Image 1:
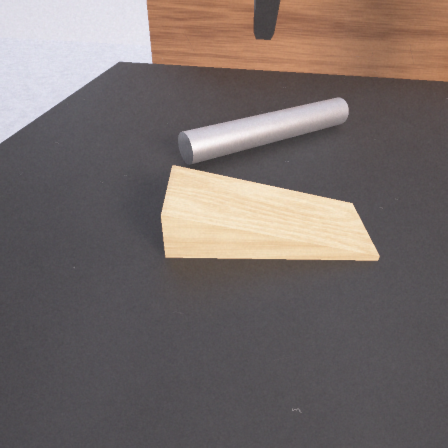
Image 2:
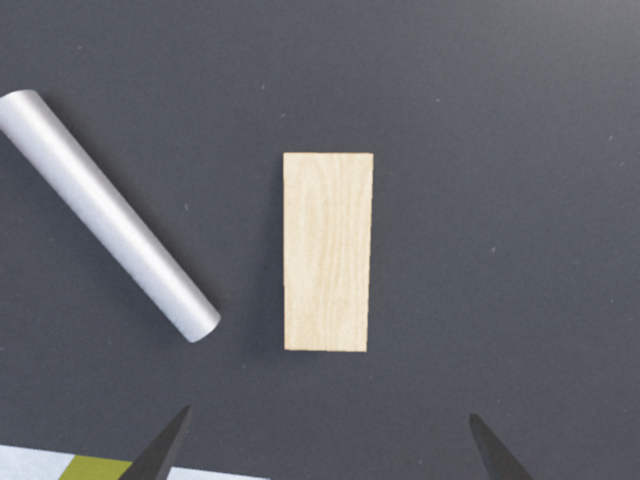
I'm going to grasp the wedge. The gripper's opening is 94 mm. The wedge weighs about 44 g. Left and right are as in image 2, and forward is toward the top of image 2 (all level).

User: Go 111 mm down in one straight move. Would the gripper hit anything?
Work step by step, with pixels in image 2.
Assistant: Path of the gripper's tip: (329, 413) to (331, 267)
Height above the table: 104 mm to -7 mm
After 105 mm, a finger hits the table at (411, 276).
Answer: Yes.
